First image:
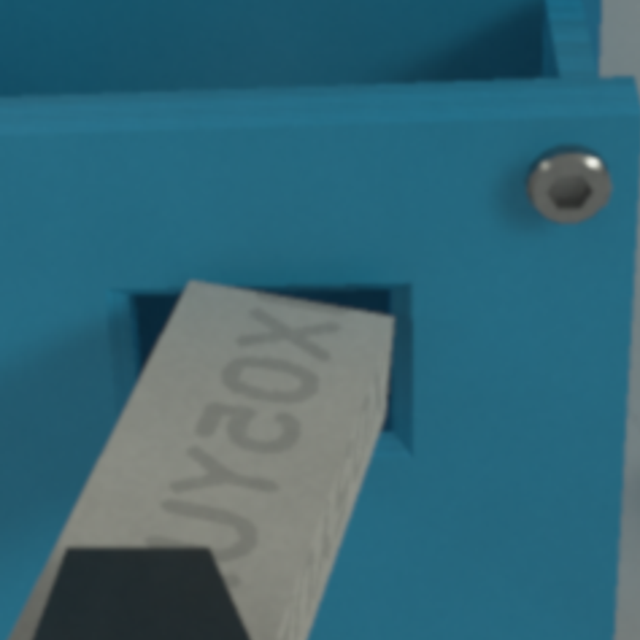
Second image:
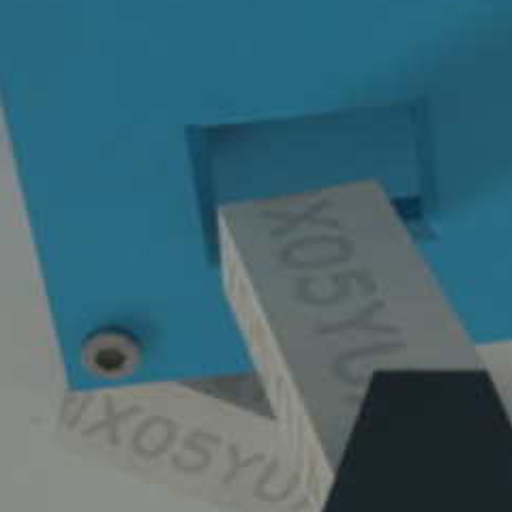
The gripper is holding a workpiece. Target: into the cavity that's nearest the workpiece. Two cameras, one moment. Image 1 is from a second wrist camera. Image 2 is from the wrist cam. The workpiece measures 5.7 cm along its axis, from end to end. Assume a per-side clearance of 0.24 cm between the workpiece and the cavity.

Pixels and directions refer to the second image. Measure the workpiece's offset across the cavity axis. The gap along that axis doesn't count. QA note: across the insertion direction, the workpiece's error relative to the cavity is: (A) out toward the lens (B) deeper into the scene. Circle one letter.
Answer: B

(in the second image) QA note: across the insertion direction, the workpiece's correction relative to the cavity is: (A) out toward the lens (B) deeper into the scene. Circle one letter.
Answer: A

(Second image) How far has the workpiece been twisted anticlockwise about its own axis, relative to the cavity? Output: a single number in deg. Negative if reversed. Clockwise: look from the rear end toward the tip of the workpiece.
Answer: -5

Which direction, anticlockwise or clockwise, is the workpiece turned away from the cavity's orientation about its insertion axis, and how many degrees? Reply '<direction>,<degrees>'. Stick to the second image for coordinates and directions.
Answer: clockwise,5

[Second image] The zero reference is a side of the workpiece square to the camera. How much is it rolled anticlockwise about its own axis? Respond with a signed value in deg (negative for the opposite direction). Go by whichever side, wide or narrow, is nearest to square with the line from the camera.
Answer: -20

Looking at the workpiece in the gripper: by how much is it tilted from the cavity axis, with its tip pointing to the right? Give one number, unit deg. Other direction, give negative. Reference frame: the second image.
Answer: -13

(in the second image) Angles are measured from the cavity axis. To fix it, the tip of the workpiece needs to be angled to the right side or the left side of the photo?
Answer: It needs to be angled to the right side.
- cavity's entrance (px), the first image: (261, 375)
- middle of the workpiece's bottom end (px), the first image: (288, 347)
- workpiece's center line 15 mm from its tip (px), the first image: (240, 460)
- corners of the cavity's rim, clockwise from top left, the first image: (126, 306), (391, 300), (393, 443), (139, 447)
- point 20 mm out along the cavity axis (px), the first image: (256, 532)
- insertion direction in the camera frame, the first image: [0.10, -0.55, 0.83]
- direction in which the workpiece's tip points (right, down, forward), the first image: [0.32, -0.54, 0.78]
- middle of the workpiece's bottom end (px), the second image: (299, 232)
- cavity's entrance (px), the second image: (316, 183)
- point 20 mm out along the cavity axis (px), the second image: (325, 301)
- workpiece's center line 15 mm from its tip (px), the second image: (340, 315)
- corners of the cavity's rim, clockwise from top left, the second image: (202, 135), (414, 110), (425, 228), (222, 252)
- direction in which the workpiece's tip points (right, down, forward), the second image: [-0.30, -0.49, 0.82]
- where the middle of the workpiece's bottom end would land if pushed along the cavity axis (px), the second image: (298, 220)
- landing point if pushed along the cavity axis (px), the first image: (288, 332)

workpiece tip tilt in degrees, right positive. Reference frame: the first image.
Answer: 13

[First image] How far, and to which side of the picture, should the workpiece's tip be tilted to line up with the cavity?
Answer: 13° to the left
